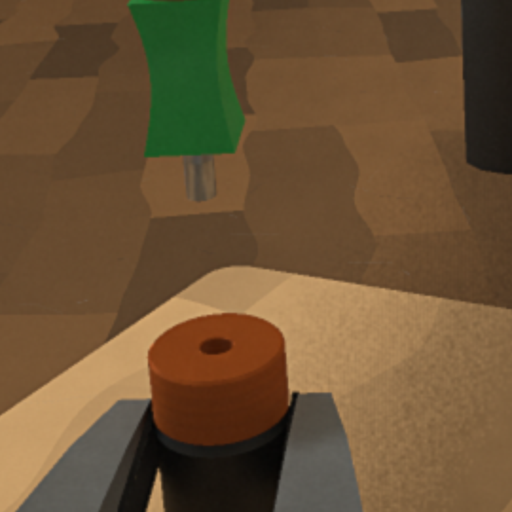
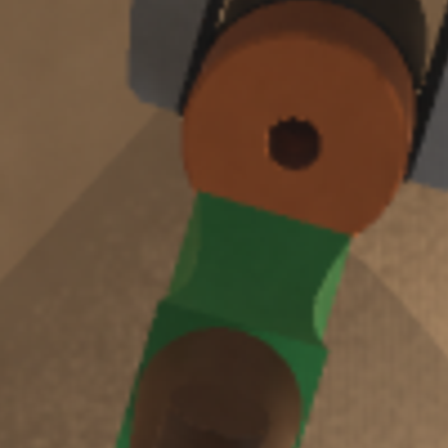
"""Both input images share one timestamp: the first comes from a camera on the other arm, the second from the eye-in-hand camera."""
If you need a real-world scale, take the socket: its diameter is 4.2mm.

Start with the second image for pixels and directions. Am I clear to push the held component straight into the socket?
Yes. It's lined up and straight, so guide it straight in.
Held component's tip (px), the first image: [201, 195]
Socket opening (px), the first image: [216, 345]
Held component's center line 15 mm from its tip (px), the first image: [190, 82]
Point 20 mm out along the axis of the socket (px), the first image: [202, 202]
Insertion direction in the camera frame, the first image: [0.06, 0.97, 0.24]
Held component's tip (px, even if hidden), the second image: [264, 246]
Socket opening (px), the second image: [294, 144]
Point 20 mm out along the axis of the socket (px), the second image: [265, 240]
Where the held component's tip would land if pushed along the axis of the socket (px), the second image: [294, 145]
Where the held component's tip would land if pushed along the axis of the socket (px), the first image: [215, 345]
